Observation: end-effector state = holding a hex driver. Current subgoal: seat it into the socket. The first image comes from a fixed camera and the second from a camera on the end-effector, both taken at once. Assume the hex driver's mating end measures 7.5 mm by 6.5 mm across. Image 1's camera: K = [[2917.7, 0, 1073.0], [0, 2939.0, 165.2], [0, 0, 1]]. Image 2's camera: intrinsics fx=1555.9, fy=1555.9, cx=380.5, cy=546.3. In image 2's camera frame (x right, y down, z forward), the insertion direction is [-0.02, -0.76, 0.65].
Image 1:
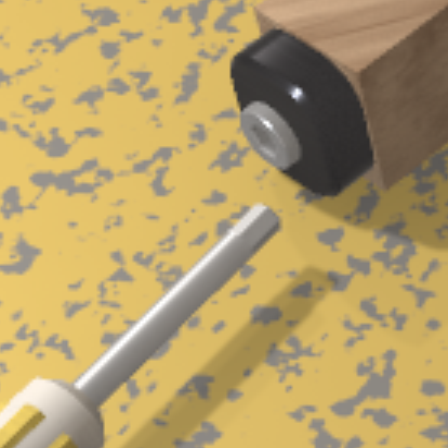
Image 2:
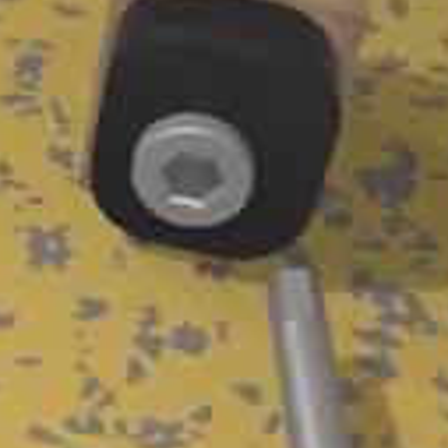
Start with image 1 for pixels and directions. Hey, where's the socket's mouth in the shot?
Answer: (263, 140)
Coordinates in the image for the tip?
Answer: (269, 214)
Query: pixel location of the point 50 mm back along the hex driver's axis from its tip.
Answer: (111, 369)
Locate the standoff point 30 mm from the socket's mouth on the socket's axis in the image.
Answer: (158, 219)
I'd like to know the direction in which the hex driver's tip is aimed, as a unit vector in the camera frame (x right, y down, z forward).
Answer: [0.49, -0.63, 0.60]
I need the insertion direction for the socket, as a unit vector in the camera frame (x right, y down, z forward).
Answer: [0.61, -0.57, 0.55]
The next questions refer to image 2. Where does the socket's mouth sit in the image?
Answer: (192, 180)
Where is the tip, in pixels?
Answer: (292, 284)
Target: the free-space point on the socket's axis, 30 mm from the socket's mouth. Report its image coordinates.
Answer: (178, 331)
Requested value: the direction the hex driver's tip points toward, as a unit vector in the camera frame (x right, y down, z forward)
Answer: [-0.15, -0.78, 0.61]
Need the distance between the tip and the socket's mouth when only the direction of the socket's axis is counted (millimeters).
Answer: 12.3 mm
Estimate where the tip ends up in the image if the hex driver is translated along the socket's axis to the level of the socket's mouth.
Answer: (293, 226)
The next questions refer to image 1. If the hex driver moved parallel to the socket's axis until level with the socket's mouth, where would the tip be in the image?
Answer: (312, 182)
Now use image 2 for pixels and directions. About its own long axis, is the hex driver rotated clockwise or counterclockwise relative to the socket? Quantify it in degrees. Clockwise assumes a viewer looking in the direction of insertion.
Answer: Counterclockwise, 16 degrees
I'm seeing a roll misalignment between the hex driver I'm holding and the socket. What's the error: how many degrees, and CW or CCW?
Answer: 16° CCW
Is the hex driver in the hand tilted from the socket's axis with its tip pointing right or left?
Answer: Left
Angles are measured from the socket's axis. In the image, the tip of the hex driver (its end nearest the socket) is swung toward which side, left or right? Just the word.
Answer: left
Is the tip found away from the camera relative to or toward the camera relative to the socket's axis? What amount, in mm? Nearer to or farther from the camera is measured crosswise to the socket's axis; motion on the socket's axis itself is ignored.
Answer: Away, 6.2 mm
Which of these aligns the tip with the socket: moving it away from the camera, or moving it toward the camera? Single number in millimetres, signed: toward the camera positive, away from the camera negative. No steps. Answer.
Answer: +6.2
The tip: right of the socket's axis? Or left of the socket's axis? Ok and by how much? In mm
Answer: Right, 13.9 mm
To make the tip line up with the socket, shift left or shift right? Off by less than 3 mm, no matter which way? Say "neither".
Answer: Left
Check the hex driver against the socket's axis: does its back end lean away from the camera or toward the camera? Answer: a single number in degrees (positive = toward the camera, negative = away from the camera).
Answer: -2
